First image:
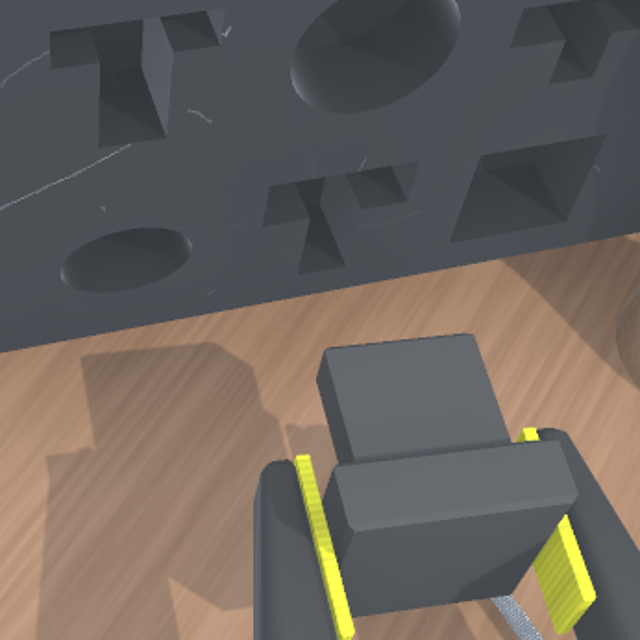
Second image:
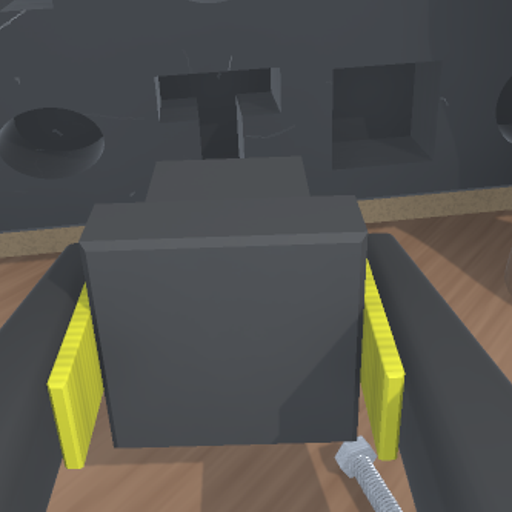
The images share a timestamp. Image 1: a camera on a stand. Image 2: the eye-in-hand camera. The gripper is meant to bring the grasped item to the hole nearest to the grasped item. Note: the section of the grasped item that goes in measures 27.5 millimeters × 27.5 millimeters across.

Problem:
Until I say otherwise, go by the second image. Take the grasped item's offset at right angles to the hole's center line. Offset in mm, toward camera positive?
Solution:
-5.9 mm
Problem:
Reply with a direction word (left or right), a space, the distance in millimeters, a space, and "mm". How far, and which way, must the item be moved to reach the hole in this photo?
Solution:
right 1.1 mm
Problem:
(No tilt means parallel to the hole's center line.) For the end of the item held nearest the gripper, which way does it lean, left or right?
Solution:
left
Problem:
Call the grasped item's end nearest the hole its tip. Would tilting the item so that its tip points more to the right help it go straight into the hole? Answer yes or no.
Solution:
no
